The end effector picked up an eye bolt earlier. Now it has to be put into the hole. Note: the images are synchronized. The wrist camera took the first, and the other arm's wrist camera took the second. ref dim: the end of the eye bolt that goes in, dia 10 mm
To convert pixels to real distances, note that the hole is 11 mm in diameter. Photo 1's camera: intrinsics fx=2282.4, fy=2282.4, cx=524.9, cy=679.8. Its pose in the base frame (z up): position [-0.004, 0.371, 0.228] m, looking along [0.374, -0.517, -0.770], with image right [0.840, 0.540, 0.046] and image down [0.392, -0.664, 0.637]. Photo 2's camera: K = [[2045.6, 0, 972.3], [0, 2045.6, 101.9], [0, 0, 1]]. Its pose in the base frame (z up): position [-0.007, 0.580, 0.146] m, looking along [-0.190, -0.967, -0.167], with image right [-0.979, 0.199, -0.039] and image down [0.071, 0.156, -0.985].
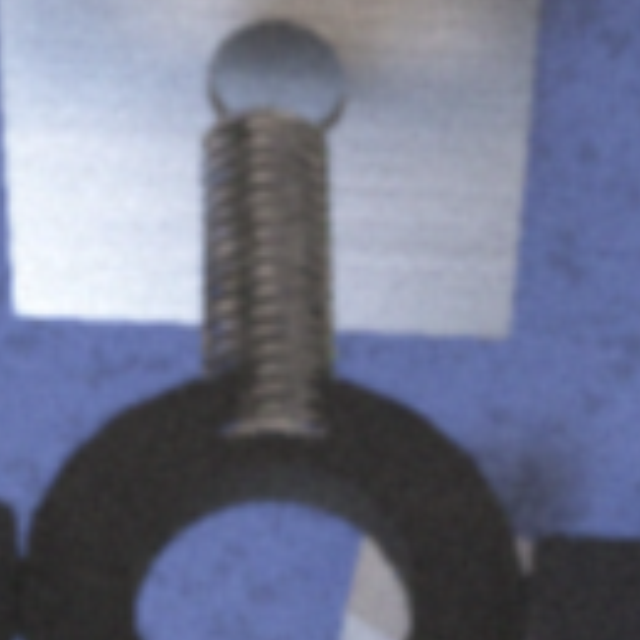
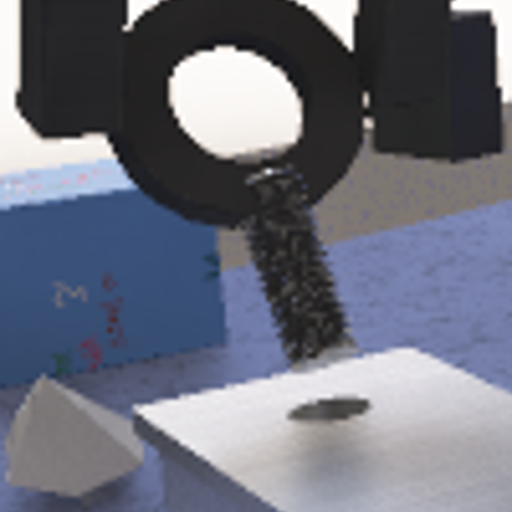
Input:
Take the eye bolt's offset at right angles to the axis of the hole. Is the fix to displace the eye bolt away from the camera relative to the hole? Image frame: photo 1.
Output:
No
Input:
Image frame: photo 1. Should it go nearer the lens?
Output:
Yes
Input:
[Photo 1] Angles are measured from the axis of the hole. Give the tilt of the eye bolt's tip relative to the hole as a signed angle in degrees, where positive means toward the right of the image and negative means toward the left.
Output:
-5°
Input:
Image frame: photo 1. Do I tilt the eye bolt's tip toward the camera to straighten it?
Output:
No.
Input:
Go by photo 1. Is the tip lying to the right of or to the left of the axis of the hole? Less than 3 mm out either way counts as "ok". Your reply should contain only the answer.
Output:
ok
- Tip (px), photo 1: x=264, y=143
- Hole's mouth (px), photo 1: x=277, y=87
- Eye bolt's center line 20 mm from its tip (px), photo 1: x=269, y=373
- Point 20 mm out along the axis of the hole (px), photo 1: x=266, y=211
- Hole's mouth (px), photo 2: x=330, y=409
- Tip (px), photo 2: x=326, y=361
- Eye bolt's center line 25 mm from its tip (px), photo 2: x=268, y=193
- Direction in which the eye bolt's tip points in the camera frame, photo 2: [0.37, 0.91, -0.17]
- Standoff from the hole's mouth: 6.3 mm
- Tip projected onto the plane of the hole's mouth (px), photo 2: x=330, y=406
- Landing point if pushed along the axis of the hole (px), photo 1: x=268, y=106
